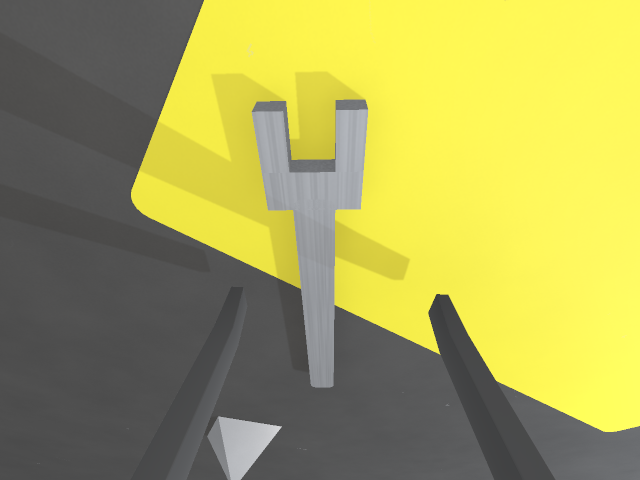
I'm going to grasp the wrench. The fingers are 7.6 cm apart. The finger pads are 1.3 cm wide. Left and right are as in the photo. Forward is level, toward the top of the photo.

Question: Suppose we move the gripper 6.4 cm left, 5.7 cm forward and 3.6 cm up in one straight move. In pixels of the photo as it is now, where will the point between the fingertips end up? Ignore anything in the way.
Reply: (39, 265)

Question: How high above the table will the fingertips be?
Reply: 4.8 cm

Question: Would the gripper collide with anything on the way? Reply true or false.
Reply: false

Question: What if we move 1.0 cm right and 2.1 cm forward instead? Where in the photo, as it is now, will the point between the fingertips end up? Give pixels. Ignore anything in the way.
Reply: (369, 265)

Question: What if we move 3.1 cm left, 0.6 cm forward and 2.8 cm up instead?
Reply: (248, 355)
